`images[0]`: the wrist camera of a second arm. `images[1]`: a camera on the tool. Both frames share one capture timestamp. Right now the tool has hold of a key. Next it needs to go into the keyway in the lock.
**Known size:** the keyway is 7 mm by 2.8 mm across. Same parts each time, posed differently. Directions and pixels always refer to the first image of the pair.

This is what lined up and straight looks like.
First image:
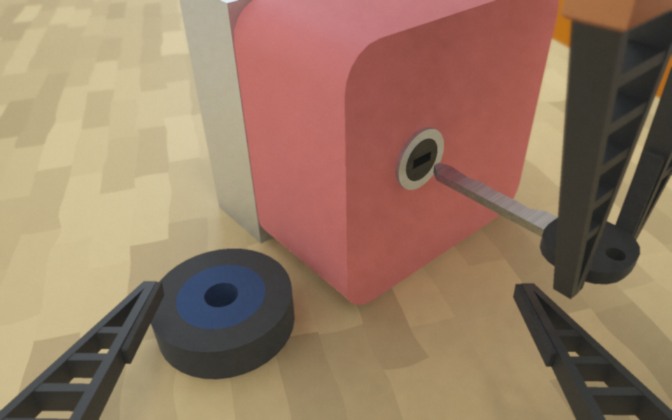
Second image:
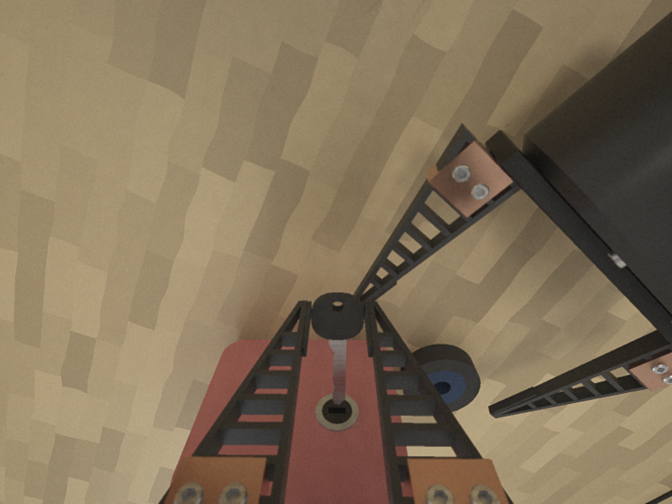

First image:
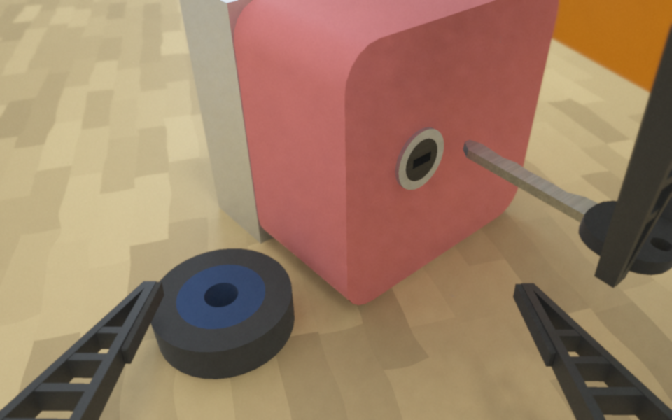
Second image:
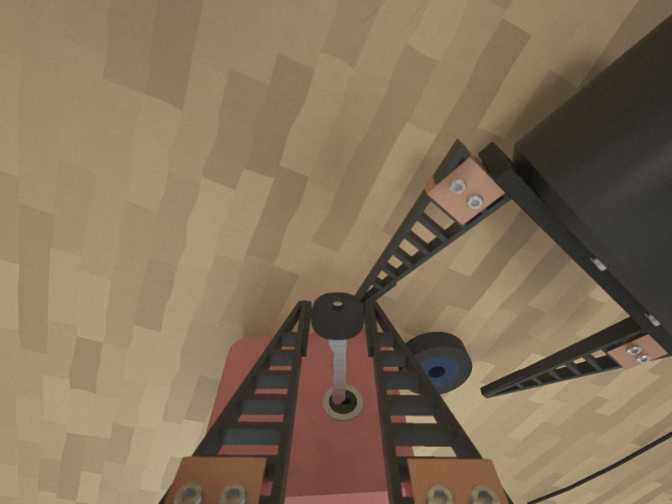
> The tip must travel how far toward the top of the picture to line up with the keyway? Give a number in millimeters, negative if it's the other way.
-8.5
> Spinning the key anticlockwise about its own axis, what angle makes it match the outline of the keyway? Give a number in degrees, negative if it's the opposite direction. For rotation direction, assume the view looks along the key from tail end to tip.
3
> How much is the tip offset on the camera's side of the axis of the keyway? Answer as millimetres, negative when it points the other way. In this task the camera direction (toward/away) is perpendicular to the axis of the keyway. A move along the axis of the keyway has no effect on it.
2.7

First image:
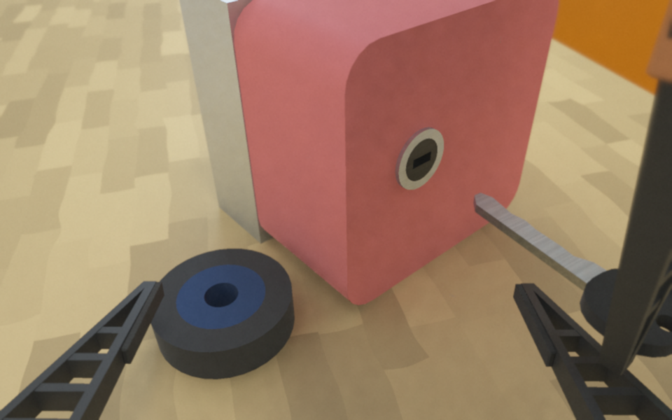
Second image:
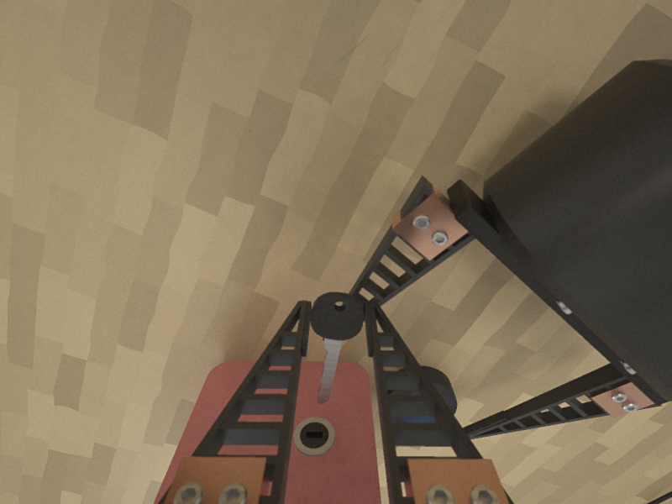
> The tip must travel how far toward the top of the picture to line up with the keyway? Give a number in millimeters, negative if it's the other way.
1.9
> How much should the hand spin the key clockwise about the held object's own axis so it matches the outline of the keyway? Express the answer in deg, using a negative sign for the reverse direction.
0
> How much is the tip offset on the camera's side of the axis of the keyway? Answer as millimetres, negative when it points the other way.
2.3
